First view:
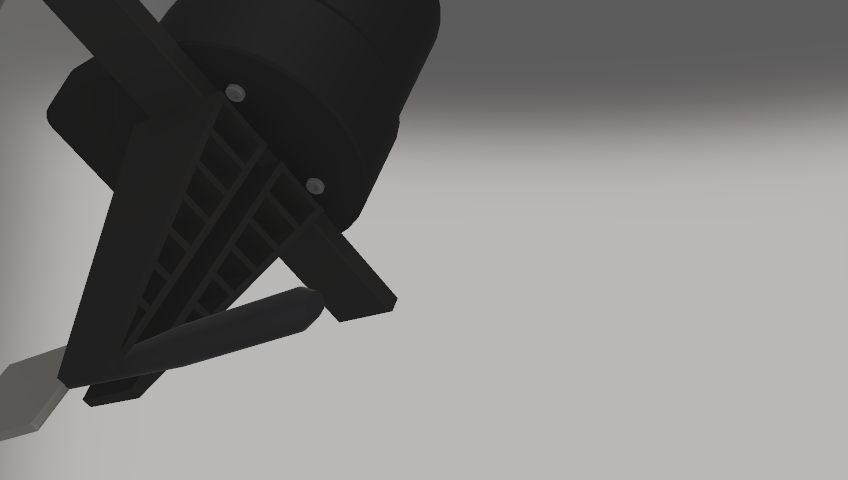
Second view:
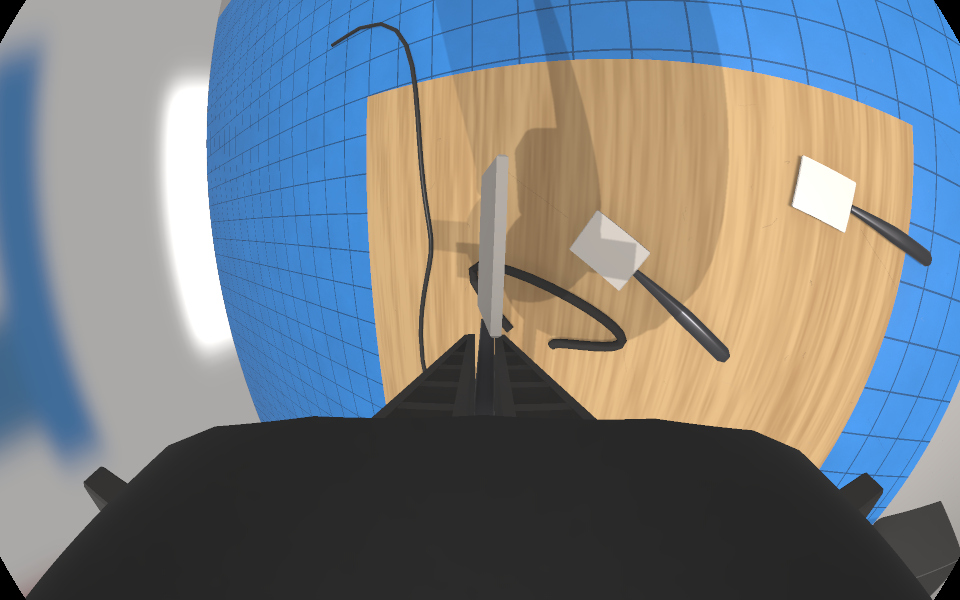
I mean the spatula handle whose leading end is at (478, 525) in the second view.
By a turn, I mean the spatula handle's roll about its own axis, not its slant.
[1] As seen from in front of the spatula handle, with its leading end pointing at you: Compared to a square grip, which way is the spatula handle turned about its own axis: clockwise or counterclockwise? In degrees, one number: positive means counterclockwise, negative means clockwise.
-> -7
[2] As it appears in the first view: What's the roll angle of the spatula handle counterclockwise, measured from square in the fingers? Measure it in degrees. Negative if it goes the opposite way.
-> -7
